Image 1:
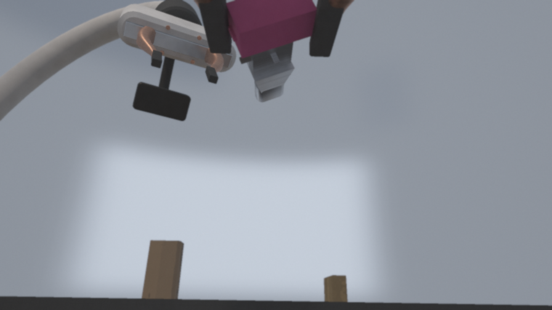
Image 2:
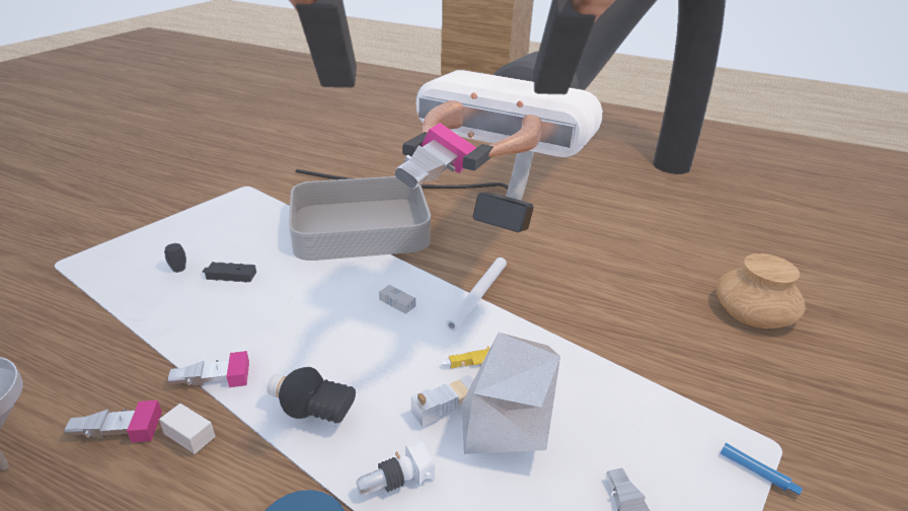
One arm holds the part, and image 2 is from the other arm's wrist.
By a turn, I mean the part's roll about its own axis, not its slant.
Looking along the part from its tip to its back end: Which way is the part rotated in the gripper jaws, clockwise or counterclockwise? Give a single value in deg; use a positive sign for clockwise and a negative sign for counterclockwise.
23
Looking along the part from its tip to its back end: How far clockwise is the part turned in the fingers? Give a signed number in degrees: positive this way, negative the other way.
23
